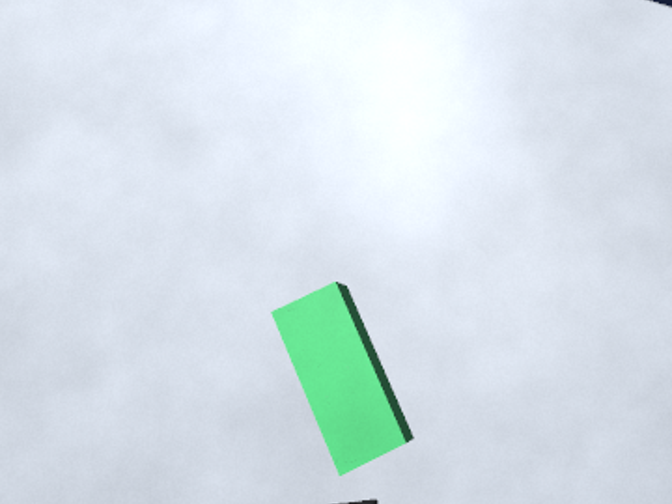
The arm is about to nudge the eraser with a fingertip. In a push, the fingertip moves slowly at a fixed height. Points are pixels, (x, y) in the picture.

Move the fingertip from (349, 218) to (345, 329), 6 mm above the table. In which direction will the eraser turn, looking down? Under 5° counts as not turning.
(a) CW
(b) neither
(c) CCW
b
